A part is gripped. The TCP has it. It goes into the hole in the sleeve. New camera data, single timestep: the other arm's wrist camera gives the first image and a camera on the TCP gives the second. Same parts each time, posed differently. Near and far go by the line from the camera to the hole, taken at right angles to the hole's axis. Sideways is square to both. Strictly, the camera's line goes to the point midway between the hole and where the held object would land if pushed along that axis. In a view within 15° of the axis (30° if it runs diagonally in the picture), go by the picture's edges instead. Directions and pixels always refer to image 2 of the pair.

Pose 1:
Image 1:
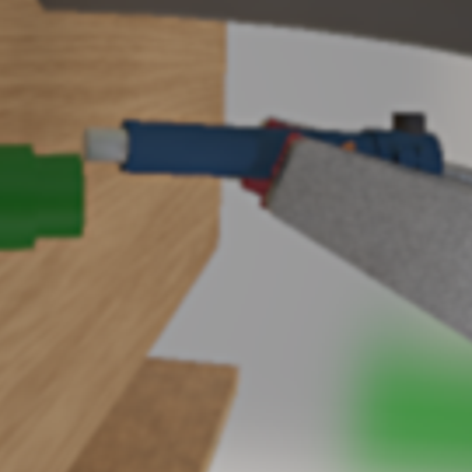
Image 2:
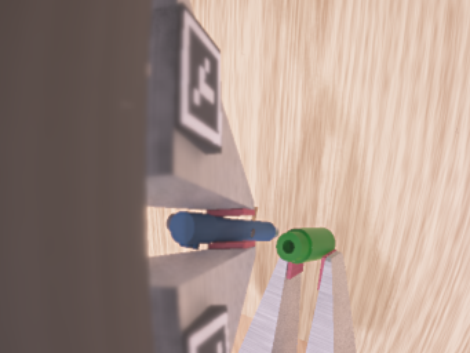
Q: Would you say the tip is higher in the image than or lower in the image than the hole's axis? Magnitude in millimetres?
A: 6.5 mm higher
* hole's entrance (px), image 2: [288, 246]
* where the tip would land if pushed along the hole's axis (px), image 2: [275, 231]

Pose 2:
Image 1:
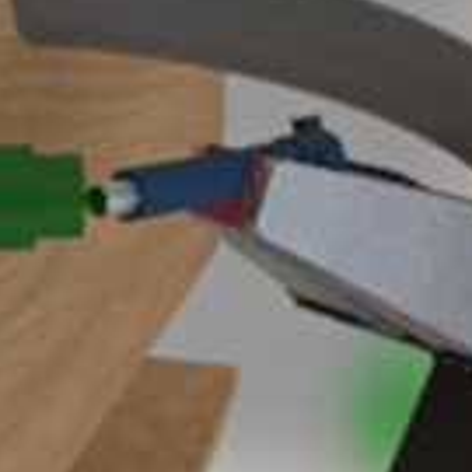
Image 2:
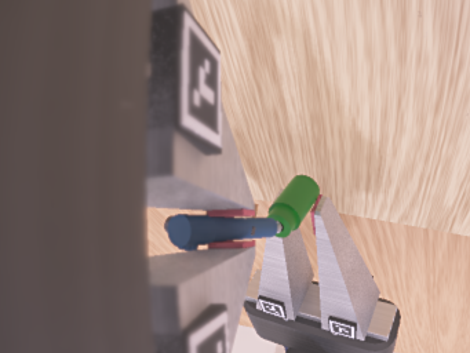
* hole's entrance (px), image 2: [277, 226]
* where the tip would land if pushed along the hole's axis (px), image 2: [279, 223]

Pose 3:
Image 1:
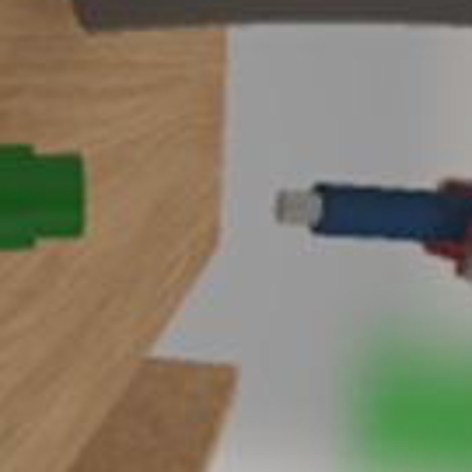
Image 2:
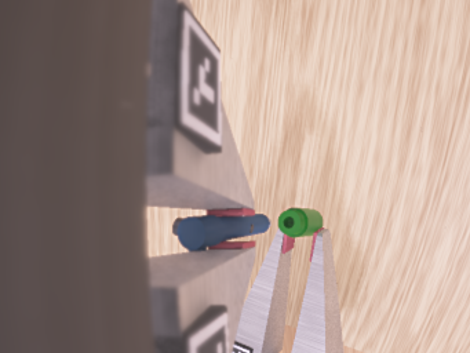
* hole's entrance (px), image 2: [288, 222]
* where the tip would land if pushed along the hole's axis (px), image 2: [293, 222]
